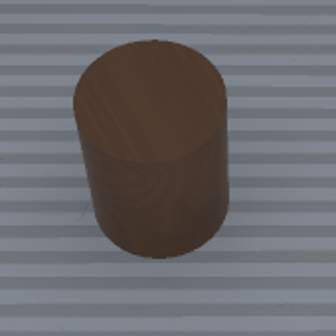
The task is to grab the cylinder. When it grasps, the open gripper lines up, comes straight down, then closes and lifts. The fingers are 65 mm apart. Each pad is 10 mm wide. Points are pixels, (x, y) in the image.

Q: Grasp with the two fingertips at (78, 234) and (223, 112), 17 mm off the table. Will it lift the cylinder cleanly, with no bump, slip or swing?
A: Yes
